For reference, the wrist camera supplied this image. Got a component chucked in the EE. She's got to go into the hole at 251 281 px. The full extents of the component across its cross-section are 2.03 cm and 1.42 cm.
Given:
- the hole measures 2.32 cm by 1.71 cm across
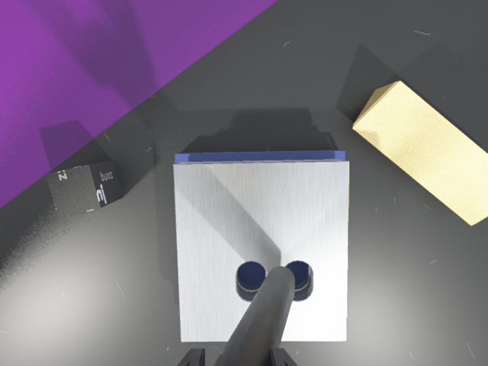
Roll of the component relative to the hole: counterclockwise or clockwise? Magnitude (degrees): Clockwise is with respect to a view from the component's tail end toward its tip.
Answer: clockwise, 1°

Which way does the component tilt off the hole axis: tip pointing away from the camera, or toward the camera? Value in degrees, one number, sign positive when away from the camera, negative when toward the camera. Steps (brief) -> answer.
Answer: Tip at [280, 285]
50 mm back along its center line: [264, 324]
If it were straight, that would be at [291, 336]
The difference has a component of 13.3 px toward the camera
At about 2.45 px/mm, that's 13.3 / 2.45 = 5.4 mm
Its tail end leans asin(5.4 / 50) = 6° that way, so its tip points away from the camera
=> 6

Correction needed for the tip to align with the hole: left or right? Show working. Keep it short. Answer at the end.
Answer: Tip at [280, 285], hole at [251, 281]
Gap along the axis ≈ 12.5 mm
Pushed straight in, it lands at [279, 276]
Its miss has a component of 28.1 px right
Scale that way ≈ 1.81 px/mm
Offset = 28.1 / 1.81 = 15.5 mm
=> left

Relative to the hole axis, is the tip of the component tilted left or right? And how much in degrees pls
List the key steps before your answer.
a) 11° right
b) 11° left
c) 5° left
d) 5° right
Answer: Tip at [280, 285]
50 mm back along its center line: [264, 324]
If it were straight, that would be at [291, 336]
The difference has a component of 25.7 px left
At about 2.6 px/mm, that's 25.7 / 2.6 = 9.9 mm
Its tail end leans asin(9.9 / 50) = 11° that way, so its tip points right
=> a

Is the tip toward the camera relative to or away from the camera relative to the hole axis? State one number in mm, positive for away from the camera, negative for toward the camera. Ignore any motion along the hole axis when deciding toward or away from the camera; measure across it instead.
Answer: -1.7

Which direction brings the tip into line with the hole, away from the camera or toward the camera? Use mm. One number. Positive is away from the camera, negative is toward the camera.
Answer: 1.7
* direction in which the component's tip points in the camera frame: [0.23, -0.03, 0.97]
